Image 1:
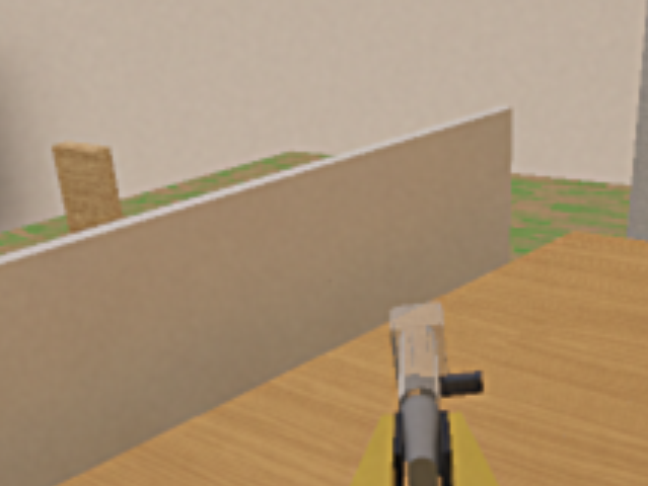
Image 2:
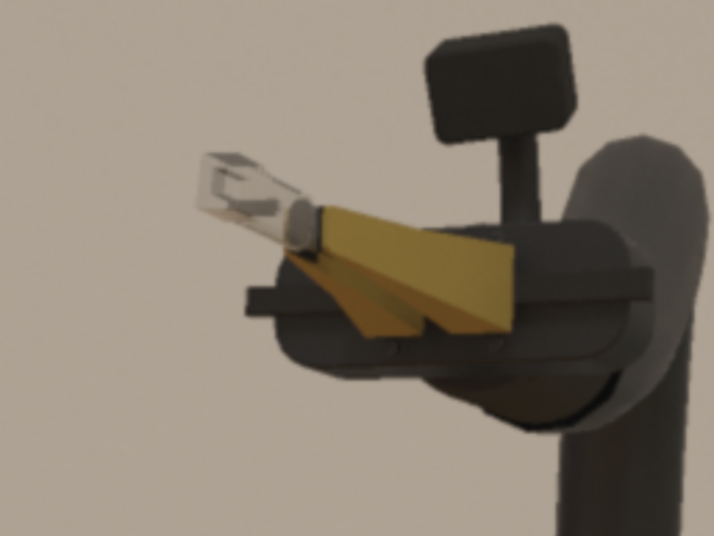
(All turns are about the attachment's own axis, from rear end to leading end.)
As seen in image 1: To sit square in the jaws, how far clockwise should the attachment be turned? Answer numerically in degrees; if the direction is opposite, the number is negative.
5
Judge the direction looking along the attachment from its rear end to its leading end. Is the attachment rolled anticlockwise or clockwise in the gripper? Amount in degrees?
Anticlockwise, 5 deg
